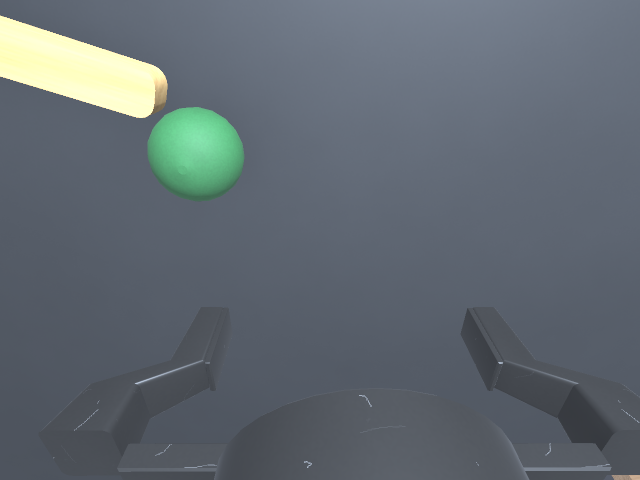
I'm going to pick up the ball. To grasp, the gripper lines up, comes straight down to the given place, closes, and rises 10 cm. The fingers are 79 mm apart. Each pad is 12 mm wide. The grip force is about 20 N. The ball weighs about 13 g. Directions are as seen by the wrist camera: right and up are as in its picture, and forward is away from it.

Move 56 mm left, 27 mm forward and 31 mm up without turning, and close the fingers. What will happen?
The fingers miss it, and close on air.
